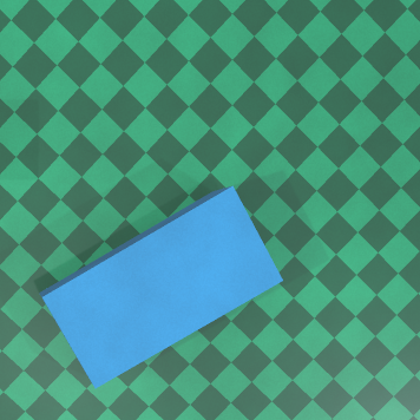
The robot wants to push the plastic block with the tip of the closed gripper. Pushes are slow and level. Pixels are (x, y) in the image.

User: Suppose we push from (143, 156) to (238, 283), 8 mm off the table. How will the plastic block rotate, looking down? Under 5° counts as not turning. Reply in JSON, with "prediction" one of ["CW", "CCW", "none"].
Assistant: {"prediction": "CW"}
